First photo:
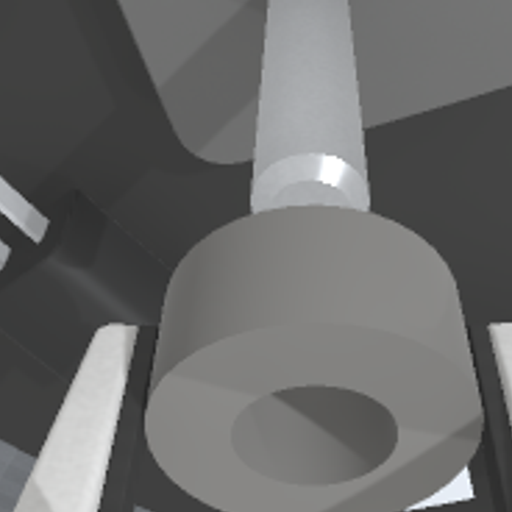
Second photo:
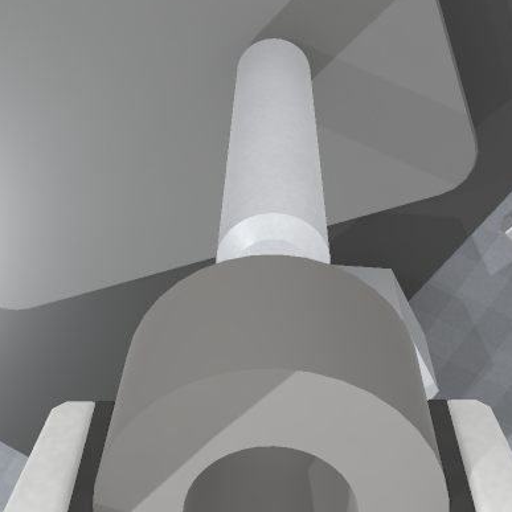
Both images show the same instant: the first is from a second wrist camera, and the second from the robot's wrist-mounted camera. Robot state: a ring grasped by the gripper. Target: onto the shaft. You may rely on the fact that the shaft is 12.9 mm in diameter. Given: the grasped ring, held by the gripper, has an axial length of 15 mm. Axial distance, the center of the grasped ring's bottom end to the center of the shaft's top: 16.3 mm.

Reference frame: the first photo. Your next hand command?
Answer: It's lined up and straight, so guide it straight on.
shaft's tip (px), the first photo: (310, 213)
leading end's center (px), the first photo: (312, 317)
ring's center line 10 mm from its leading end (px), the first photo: (313, 398)
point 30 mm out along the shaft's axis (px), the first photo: (312, 429)
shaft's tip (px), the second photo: (273, 274)
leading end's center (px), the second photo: (272, 380)
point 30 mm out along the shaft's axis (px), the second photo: (272, 509)
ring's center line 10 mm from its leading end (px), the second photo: (271, 468)
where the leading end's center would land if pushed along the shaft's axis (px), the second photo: (272, 273)
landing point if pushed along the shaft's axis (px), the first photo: (310, 214)
